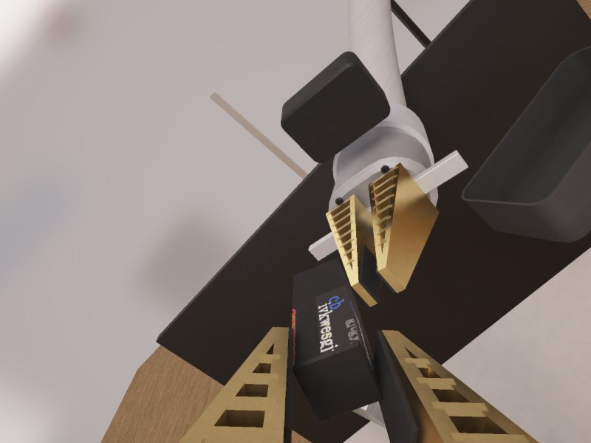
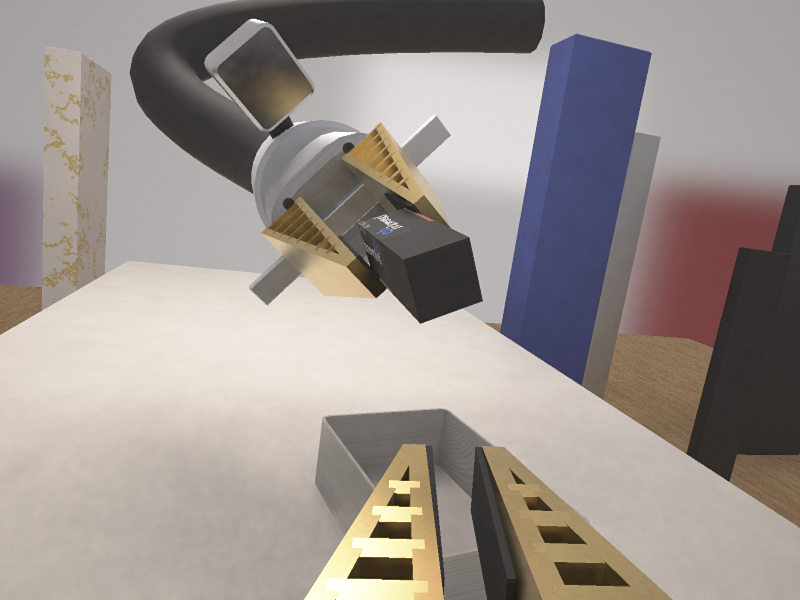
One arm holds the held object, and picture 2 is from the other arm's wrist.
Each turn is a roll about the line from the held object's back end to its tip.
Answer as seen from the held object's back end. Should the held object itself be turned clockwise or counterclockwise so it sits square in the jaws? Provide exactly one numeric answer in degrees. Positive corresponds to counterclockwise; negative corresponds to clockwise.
-25
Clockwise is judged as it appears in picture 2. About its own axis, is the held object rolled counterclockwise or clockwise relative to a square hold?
Clockwise
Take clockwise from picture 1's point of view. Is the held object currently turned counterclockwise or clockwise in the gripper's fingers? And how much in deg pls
25° counterclockwise
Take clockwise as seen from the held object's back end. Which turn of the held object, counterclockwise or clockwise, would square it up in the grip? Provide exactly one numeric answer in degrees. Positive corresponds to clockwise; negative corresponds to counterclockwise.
25
